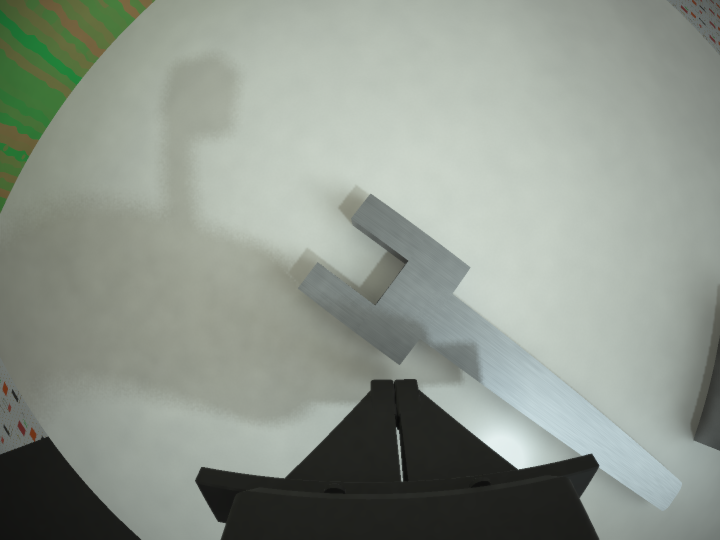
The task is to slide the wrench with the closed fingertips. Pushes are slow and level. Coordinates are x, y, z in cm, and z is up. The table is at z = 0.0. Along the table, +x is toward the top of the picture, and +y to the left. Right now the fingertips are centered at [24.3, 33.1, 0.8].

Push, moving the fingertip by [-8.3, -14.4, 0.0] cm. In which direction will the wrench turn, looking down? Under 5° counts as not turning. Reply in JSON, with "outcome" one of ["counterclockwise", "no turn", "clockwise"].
{"outcome": "no turn"}

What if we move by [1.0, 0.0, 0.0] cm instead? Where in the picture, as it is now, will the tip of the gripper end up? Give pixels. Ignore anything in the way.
[393, 362]

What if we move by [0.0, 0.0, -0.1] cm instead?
[393, 386]

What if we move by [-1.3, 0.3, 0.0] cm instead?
[386, 418]

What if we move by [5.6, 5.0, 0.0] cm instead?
[265, 242]

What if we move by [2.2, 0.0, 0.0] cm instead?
[394, 329]

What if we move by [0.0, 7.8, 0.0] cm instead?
[204, 378]

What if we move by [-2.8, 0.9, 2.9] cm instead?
[368, 489]
